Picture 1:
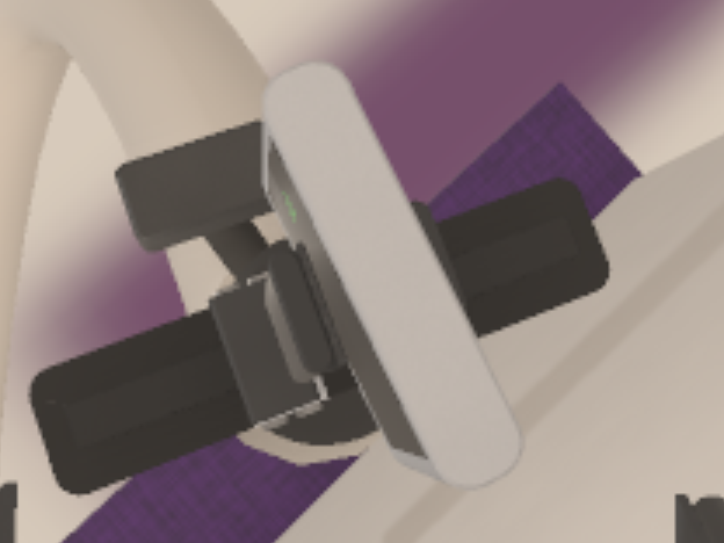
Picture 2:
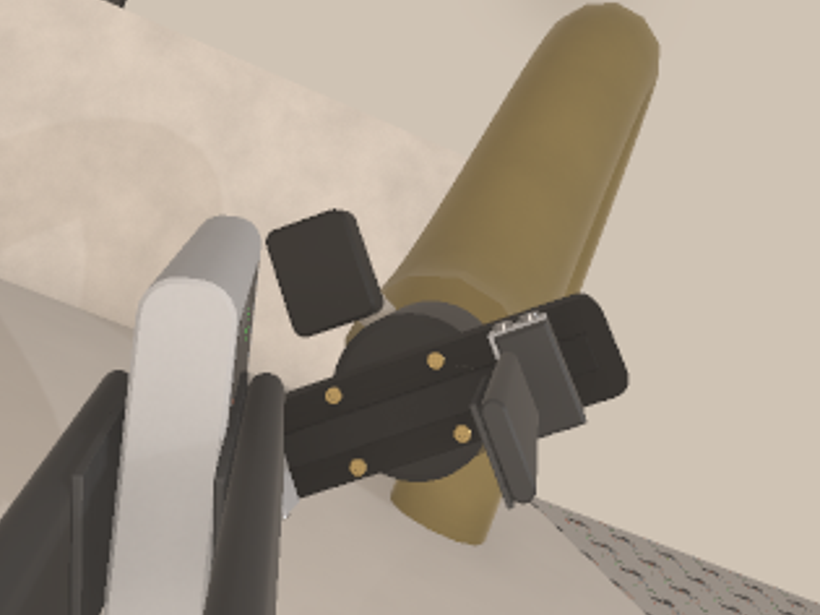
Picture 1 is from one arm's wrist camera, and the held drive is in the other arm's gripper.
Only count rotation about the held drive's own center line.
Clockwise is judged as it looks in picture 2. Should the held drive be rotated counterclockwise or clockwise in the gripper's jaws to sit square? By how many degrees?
5° counterclockwise

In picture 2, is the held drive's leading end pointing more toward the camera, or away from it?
away

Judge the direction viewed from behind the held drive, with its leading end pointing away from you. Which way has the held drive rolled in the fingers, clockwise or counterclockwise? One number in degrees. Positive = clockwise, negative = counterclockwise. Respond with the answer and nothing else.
5

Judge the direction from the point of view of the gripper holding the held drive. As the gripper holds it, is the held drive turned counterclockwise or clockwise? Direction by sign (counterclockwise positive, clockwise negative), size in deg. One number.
-5
